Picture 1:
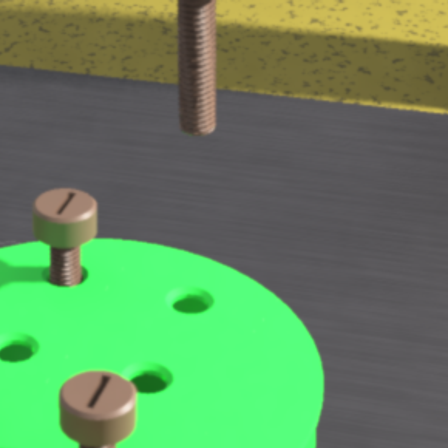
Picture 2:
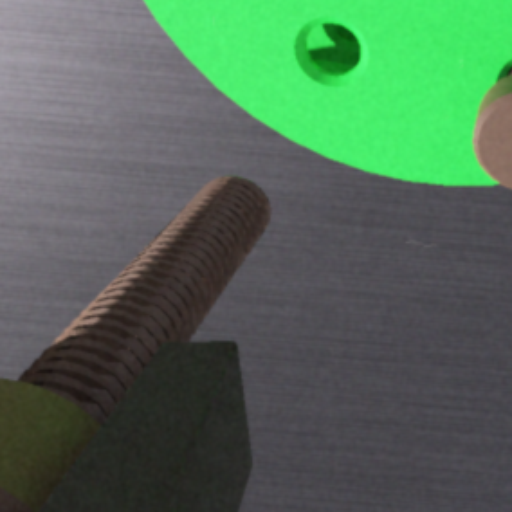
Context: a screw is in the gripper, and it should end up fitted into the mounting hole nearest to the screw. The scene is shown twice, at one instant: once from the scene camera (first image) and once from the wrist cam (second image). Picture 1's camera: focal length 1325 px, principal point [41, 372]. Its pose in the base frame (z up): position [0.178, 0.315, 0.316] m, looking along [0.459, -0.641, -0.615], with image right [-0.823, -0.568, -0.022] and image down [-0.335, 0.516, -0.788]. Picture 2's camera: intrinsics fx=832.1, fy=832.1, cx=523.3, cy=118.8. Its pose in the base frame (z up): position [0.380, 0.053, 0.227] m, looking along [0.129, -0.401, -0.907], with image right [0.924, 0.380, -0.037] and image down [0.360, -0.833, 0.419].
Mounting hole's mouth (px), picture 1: [190, 300]
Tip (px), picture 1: [197, 126]
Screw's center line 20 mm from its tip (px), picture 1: [196, 73]
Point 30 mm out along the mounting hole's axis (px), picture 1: [194, 227]
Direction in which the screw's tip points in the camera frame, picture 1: [0.09, 0.71, 0.70]
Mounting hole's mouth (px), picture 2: [331, 52]
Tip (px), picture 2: [235, 208]
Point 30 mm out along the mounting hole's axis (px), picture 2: [294, 104]
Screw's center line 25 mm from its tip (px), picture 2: [172, 284]
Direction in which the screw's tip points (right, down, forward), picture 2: [0.00, -0.30, 0.95]
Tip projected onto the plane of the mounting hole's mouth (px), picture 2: [336, 59]
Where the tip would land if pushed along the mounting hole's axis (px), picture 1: [187, 297]
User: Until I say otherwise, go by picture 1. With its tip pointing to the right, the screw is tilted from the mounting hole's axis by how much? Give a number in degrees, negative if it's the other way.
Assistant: 3
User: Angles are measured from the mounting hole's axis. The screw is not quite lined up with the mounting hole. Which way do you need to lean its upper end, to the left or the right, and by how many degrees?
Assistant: To the right, 3°
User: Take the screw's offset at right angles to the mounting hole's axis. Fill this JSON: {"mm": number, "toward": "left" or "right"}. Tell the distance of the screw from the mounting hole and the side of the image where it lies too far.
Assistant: {"mm": 1, "toward": "left"}
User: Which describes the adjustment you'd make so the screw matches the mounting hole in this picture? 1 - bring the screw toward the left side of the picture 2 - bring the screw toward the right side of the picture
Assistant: 2
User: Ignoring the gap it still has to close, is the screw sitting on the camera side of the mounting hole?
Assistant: No
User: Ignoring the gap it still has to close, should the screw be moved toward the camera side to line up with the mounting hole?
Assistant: Yes
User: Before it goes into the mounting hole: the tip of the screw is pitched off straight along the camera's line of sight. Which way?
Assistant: Away from the lens
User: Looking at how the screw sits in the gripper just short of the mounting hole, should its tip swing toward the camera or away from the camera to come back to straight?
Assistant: Its tip should swing 7° toward the camera.
